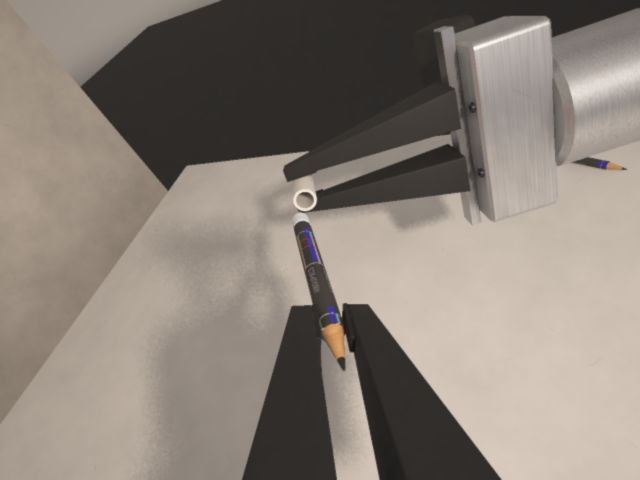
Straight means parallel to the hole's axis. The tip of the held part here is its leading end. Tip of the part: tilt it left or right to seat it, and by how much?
Right by 4.9°
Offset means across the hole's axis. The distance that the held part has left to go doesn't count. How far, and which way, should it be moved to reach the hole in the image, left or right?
3.4 mm right
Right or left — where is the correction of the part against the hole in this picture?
Right
